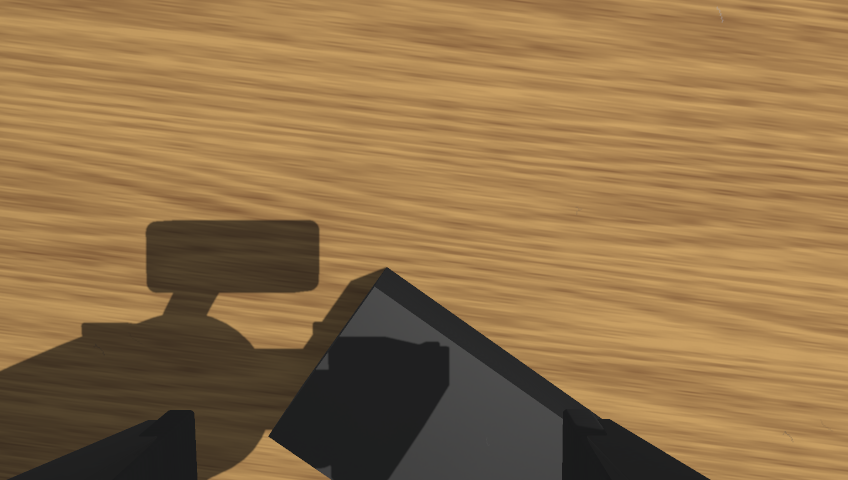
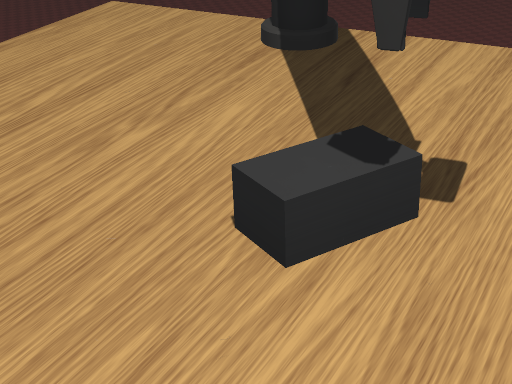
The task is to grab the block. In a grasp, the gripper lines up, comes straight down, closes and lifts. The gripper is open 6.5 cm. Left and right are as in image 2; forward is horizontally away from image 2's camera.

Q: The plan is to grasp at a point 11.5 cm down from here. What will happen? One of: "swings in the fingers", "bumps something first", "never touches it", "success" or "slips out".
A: slips out
